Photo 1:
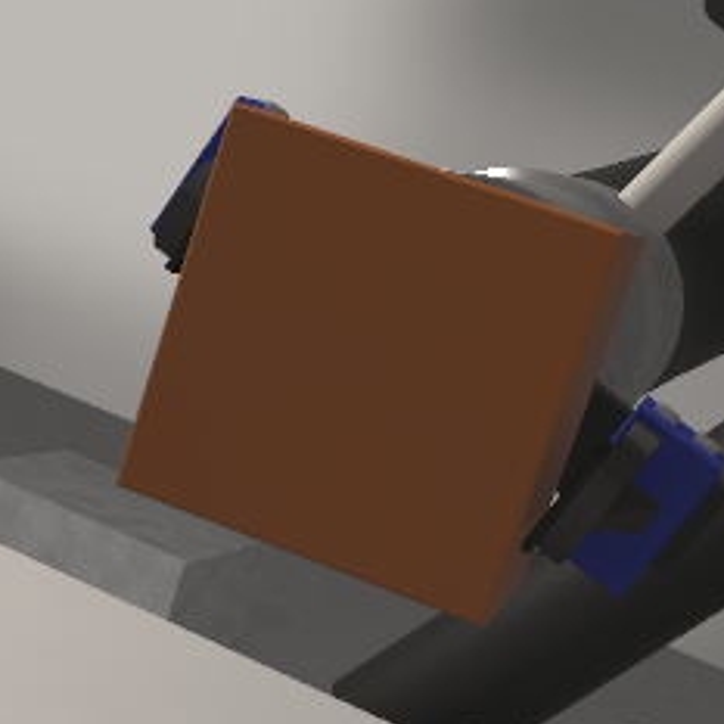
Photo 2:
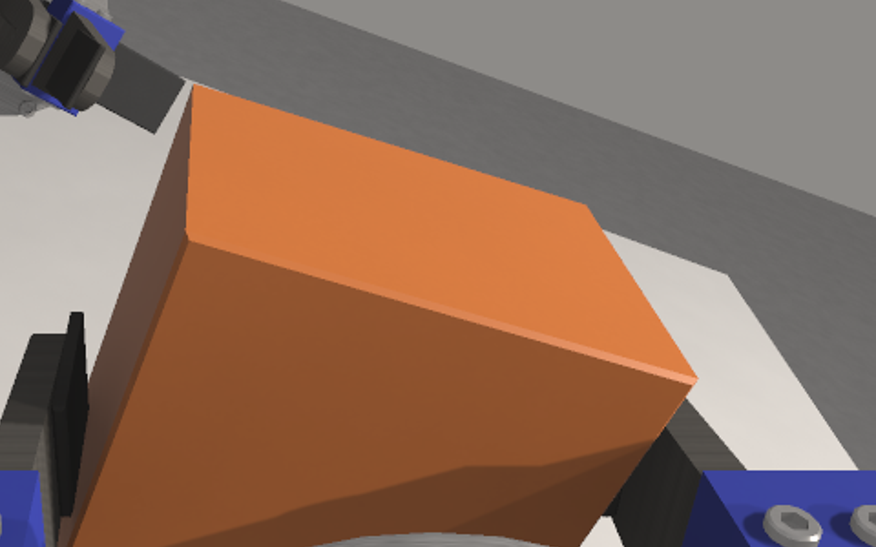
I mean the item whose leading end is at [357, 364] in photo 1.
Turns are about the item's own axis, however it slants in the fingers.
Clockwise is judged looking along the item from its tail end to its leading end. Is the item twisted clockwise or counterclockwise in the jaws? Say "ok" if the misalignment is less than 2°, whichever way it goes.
clockwise
